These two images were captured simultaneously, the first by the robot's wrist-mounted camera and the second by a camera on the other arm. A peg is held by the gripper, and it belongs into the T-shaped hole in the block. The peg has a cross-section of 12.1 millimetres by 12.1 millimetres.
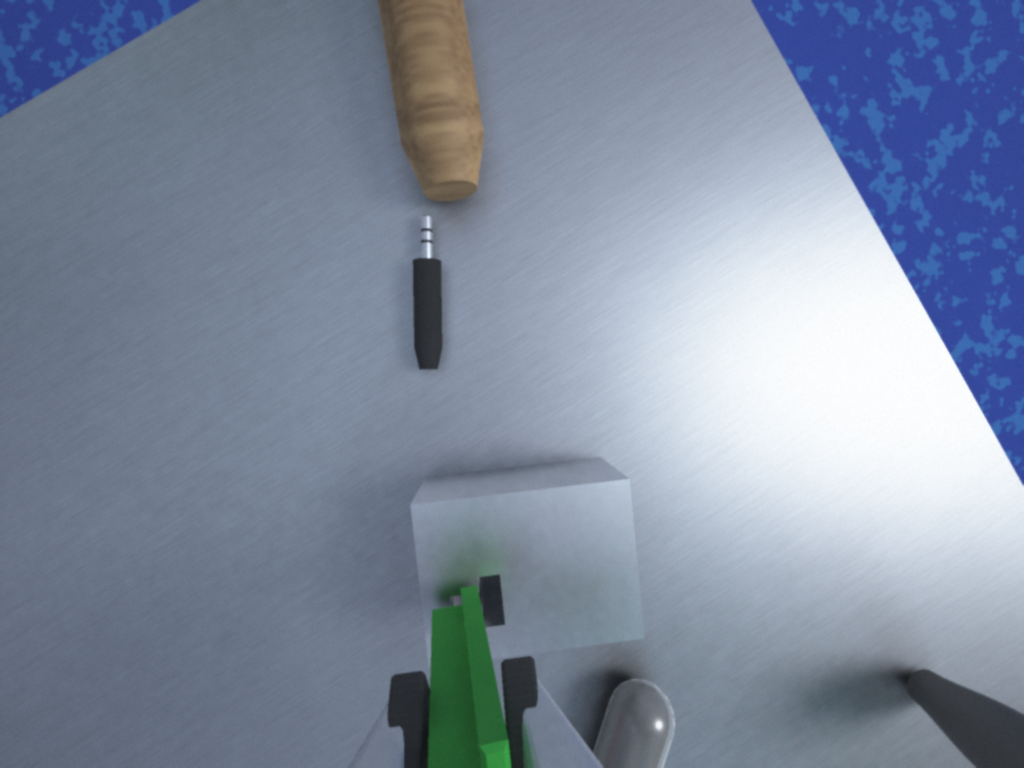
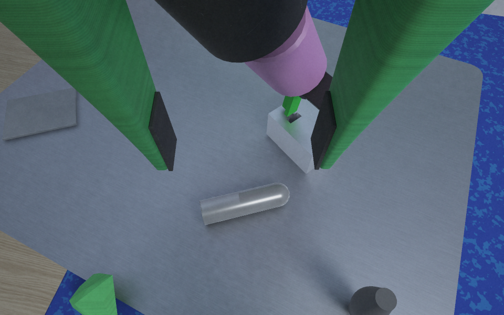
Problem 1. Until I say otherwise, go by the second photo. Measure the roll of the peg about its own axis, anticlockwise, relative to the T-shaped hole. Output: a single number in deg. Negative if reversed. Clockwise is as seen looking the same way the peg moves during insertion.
0

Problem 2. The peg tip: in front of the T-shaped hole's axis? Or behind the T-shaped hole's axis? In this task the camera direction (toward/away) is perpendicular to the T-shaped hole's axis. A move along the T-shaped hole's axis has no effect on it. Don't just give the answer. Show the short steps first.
The second photo: tip at (287, 110), T-shaped hole at (291, 115)
The first photo: tip at (456, 610), T-shaped hole at (476, 602)
Let g be the gap along the axis, d the offset away from the second photo's camera, and s the offset to the right in the second photo
s ≈ -4.2 mm
In the second photo it looks 4.1 mm out along the axis: 0.64 g + 0.77 d + 0.01 s = 4.1
In the first photo it looks 1.9 mm out along the axis: 0.44 g - 0.6 d - 0.67 s = 1.9
Solving: g = 2.5 mm, d = 3.3 mm
Final answer: behind

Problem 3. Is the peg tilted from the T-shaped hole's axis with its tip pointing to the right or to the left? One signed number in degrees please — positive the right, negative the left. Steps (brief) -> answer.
Tip at (287, 110)
10 mm back along its center line: (289, 103)
If it were straight, that would be at (288, 102)
The difference has a component of 1.1 px to the right
At about 1.12 px/mm, that's 1.1 / 1.12 = 1.0 mm
Its tail end leans asin(1.0 / 10) = 6° that way, so its tip points to the left
Final answer: -6

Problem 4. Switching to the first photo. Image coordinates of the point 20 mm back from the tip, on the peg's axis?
(459, 652)

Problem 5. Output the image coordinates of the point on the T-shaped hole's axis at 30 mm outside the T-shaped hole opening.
(474, 675)

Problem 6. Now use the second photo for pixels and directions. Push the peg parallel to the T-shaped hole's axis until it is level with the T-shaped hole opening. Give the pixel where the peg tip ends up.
(287, 111)

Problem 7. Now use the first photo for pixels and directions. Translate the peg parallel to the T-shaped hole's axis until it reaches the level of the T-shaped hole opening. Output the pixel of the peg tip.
(456, 606)

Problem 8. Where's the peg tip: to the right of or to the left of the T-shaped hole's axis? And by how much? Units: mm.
5.2 mm left

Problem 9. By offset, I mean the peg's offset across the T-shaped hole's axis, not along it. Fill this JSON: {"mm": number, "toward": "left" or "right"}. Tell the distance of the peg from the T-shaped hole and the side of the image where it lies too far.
{"mm": 5.2, "toward": "left"}

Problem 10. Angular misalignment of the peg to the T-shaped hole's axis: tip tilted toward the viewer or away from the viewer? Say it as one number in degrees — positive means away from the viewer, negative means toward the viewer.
3

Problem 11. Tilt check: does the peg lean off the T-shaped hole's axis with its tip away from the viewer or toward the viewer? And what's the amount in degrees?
3° away

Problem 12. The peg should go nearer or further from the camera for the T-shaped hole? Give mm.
Nearer, 1.2 mm.

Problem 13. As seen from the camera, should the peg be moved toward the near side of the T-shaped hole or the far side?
near
